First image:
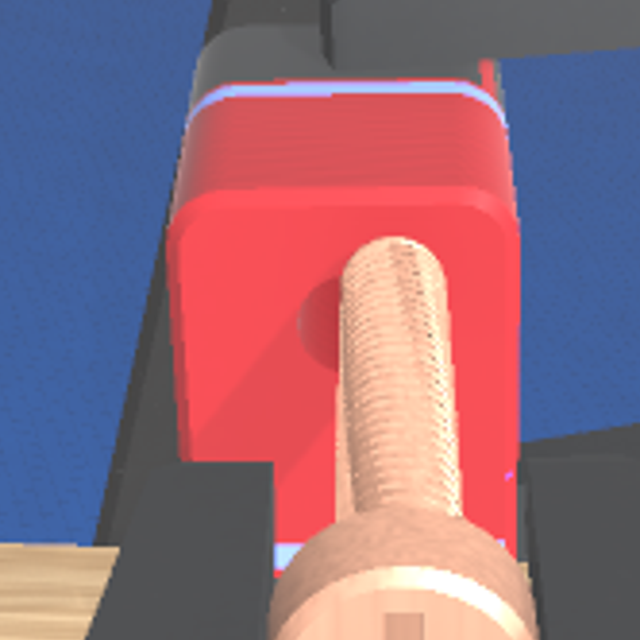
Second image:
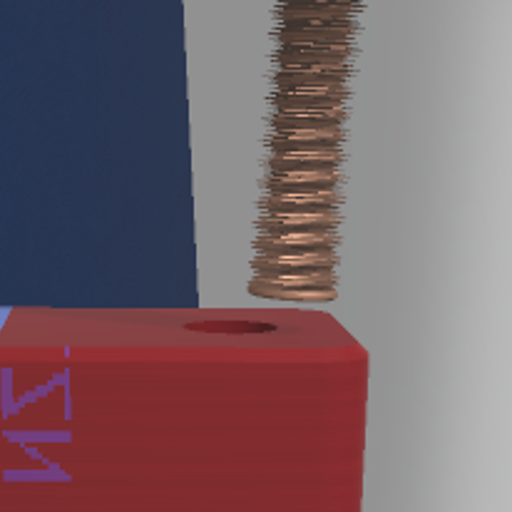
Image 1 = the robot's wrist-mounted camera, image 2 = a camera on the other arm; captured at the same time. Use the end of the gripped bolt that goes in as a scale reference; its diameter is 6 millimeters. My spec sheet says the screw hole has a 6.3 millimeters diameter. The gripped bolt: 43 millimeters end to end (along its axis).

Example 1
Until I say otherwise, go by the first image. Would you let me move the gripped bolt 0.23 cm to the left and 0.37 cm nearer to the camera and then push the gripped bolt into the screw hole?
Not yet. That move goes the wrong way. Swing the gripped bolt's back end 3 deg further from the camera, pivoting on its tip. Shift the gripped bolt 0.23 cm to the left and 0.37 cm further from the camera. Then push it straight in.
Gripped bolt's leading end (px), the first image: (393, 283)
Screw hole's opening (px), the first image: (352, 324)
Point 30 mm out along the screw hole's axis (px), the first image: (347, 616)
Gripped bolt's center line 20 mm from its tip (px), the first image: (397, 445)
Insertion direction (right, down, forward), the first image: [-0.01, -0.52, 0.86]
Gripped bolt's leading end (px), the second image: (291, 296)
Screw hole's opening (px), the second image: (230, 326)
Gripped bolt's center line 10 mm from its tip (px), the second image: (306, 130)
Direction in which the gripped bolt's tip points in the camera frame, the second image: [-0.06, 0.95, 0.32]
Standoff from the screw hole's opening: 0.23 cm
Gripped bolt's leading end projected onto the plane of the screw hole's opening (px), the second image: (290, 332)
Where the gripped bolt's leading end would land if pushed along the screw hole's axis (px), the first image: (392, 266)
